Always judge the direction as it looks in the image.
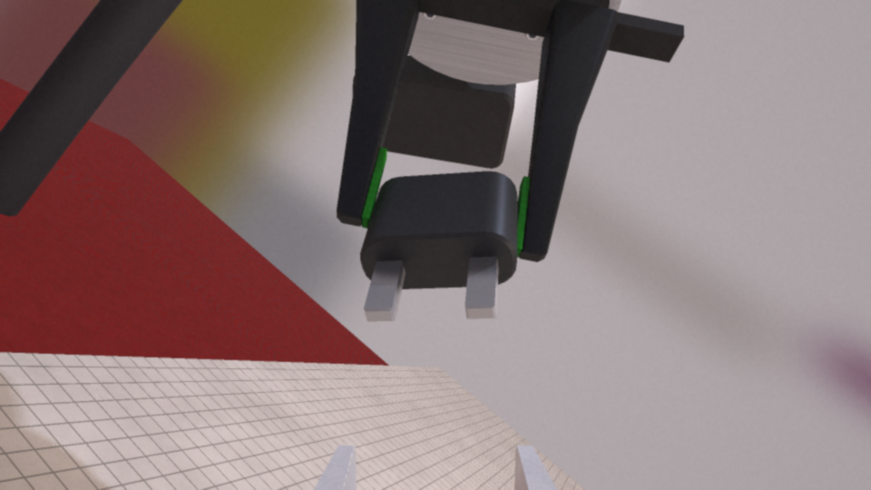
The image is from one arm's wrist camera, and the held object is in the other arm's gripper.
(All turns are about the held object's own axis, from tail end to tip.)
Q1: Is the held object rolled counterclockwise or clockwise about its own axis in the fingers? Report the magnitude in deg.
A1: counterclockwise, 17 degrees
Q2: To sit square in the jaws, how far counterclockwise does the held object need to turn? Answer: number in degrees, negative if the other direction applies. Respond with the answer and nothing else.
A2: -17
